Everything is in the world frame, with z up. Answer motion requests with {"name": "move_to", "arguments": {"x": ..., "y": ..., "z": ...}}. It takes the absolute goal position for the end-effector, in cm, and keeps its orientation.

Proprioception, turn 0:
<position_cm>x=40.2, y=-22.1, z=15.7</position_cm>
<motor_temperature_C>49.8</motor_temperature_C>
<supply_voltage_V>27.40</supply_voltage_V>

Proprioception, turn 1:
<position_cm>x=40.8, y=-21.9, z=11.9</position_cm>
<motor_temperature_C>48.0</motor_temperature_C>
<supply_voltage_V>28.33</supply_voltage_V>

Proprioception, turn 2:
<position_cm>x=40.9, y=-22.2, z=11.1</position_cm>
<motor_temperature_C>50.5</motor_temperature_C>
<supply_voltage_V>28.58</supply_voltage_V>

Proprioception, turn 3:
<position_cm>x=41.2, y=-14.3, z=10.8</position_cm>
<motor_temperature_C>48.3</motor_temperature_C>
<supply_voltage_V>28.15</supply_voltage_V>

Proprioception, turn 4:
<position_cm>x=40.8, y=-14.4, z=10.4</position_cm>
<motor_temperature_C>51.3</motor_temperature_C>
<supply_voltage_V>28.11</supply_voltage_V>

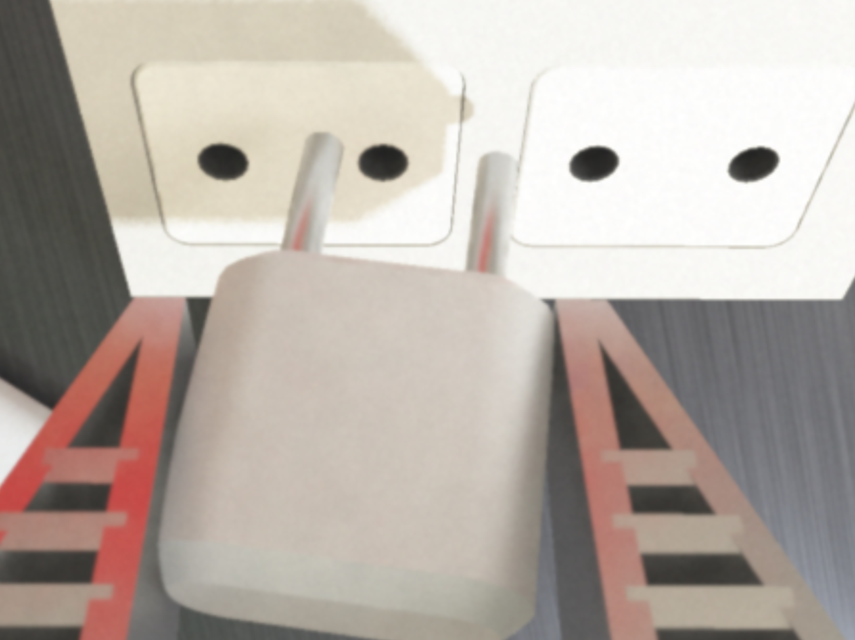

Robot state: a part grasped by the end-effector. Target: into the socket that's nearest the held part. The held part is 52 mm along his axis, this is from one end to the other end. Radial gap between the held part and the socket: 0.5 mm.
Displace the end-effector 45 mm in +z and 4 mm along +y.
{"name": "move_to", "arguments": {"x": 40.8, "y": -14.0, "z": 14.9}}

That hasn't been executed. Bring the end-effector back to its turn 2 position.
{"name": "move_to", "arguments": {"x": 40.9, "y": -22.2, "z": 11.1}}
